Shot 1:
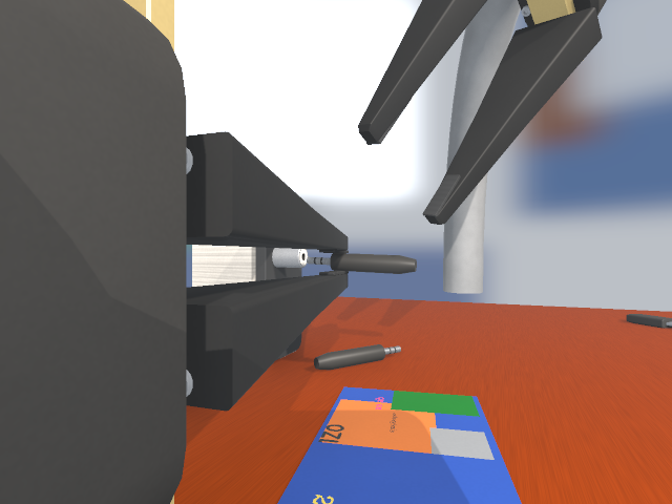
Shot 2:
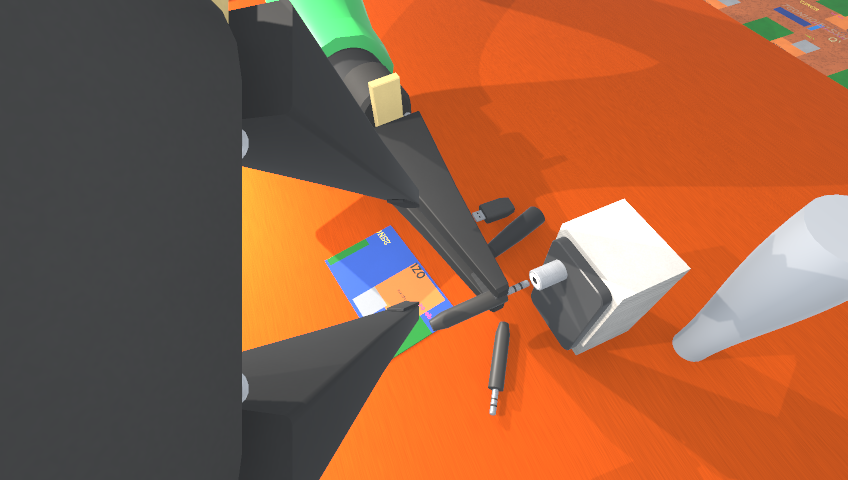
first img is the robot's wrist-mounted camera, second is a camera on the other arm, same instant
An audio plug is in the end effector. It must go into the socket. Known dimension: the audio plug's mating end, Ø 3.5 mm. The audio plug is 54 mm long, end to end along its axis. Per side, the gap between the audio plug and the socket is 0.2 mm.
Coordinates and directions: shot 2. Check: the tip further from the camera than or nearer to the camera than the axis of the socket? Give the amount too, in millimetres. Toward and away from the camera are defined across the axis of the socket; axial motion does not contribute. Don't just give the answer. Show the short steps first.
Shot 2: tip at (528, 282), socket at (534, 280)
Shot 1: tip at (307, 260), socket at (303, 256)
Let g be the gap along the axis, d the offset away from shot 2's camera, and s the offset downward in shot 2
s ≈ -0.4 mm
In shot 2 it looks 3.3 mm out along the axis: 0.92 g + 0.4 d = 3.3
In shot 1 it looks 1.7 mm across the axis (down is positive): 0.93 d + 0.36 s = 1.7
Solving: g = 2.7 mm, d = 2.0 mm
Final answer: further, 2.0 mm
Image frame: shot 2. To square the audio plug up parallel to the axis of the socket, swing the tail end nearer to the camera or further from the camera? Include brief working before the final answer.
If it were straight, the audio plug would be seen about 67° from end-on
It's seen about 70° from end-on
Its tail end leans 70 - 67 = 3° further from the camera, so its tip points nearer to the camera
Final answer: nearer
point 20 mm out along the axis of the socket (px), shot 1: (340, 256)
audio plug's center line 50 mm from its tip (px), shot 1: (406, 265)
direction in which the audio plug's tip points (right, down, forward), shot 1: [-0.93, -0.04, 0.36]
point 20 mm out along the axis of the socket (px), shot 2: (499, 295)
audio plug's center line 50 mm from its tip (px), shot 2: (438, 322)
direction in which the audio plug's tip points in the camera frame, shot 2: [0.92, -0.38, 0.13]
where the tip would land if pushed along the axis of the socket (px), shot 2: (533, 280)
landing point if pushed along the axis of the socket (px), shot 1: (302, 260)
